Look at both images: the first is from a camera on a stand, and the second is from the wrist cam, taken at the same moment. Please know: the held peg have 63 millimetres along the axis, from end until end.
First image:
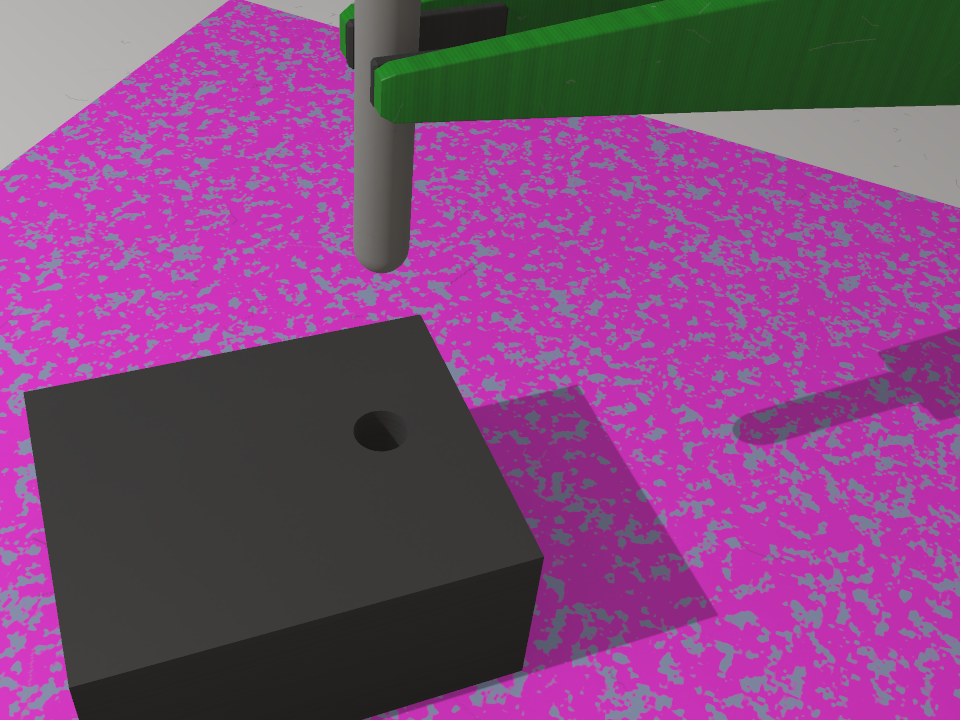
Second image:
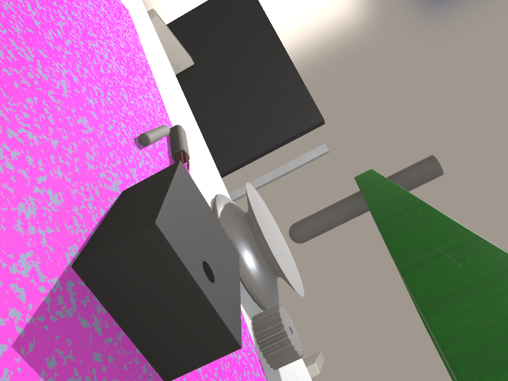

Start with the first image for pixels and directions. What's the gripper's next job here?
Move the held peg 0.8 mm right and 2.2 mm toward the camera. Then slide it straight in.

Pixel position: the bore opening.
x=381, y=430

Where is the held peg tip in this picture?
x=381, y=266

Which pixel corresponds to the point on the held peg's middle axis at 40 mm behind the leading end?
x=386, y=41

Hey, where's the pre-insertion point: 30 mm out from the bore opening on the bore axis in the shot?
x=384, y=306

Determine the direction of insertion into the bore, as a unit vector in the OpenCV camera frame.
[-0.08, 0.72, 0.69]

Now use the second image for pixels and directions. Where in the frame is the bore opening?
x=208, y=271

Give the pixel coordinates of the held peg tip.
x=290, y=237

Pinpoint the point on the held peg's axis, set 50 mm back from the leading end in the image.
x=404, y=180

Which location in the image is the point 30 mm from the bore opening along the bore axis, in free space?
x=272, y=240

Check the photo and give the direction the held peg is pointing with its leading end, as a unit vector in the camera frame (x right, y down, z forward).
[-0.88, 0.45, 0.13]

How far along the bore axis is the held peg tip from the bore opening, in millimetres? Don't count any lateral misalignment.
36.7 mm

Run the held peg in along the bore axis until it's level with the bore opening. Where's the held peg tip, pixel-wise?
x=211, y=276

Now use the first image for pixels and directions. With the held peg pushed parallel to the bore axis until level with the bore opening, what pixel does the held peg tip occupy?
x=377, y=421
